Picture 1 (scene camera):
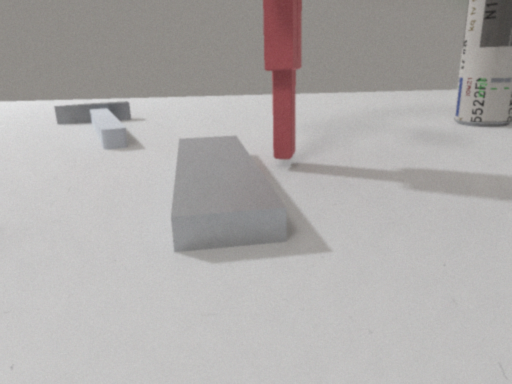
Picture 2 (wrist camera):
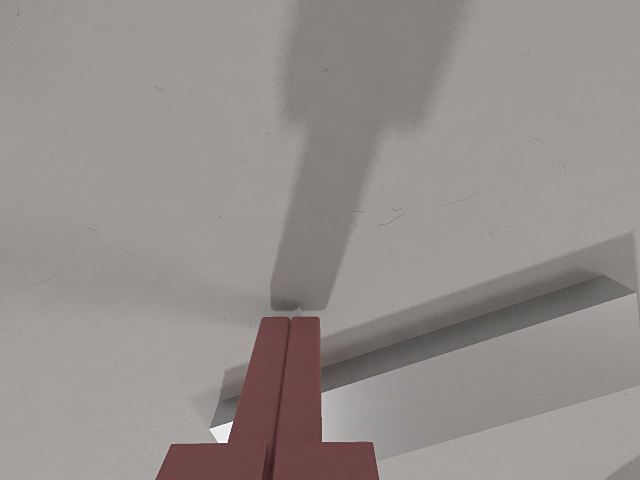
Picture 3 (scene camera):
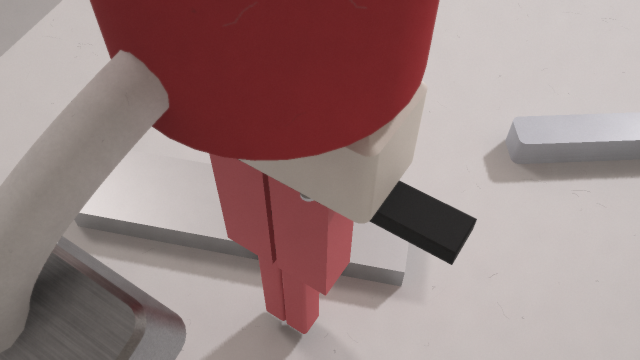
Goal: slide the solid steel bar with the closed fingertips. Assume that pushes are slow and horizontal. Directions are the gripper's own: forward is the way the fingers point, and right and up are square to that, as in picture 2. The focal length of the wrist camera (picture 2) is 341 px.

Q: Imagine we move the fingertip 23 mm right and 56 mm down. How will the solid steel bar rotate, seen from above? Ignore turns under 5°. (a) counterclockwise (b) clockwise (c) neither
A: a
